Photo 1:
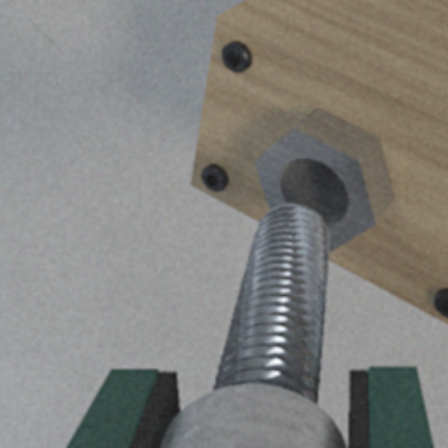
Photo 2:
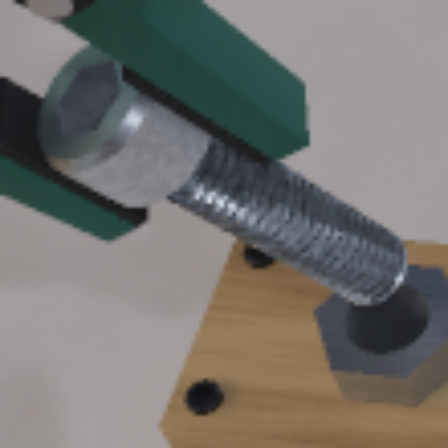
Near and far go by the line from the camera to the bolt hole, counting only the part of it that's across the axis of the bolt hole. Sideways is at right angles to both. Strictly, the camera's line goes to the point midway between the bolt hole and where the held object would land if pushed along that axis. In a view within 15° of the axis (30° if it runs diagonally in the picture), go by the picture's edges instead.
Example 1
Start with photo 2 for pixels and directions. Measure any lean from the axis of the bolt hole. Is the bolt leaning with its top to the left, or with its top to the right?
Top to the left
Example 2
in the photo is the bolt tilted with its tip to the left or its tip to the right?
right
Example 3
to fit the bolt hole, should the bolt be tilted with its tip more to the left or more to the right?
left
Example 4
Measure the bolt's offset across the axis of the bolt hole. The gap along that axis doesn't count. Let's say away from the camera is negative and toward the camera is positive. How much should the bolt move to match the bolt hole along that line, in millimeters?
+4 mm
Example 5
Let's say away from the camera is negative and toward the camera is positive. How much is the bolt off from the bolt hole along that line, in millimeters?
-4 mm
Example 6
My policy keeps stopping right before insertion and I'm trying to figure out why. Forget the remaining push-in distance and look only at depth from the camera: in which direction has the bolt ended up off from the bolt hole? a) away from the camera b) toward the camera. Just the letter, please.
a
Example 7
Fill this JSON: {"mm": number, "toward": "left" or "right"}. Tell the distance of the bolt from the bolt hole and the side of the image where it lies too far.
{"mm": 1, "toward": "right"}
